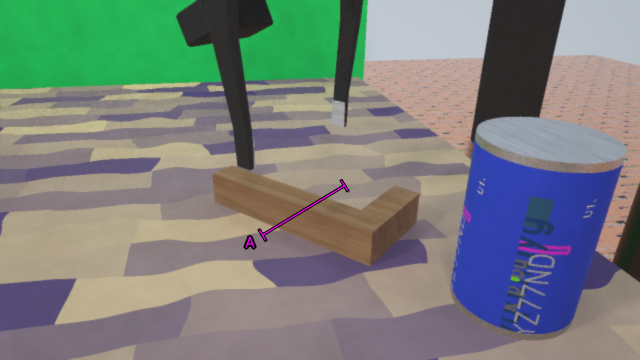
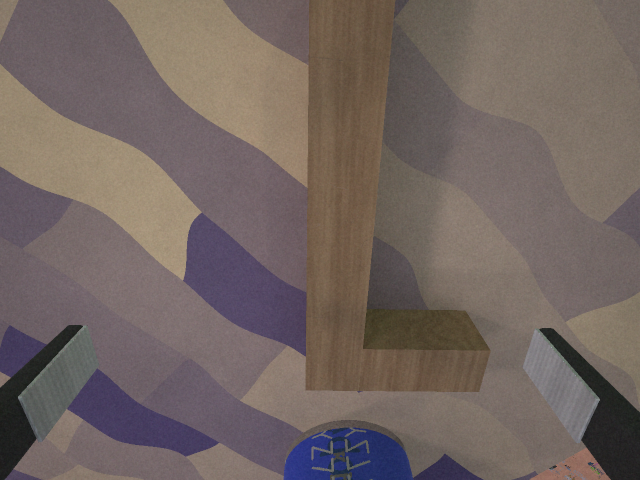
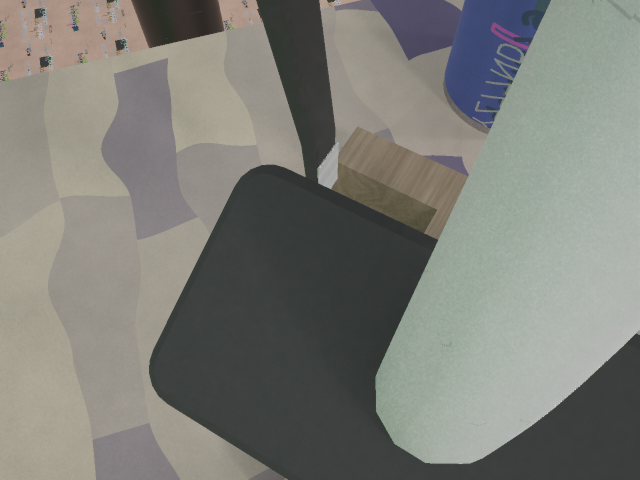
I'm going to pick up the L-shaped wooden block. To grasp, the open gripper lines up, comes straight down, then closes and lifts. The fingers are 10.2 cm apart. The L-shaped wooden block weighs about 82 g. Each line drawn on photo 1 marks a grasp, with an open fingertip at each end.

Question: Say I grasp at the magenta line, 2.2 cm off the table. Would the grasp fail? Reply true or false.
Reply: false

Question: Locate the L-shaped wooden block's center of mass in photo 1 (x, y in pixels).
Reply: [316, 211]
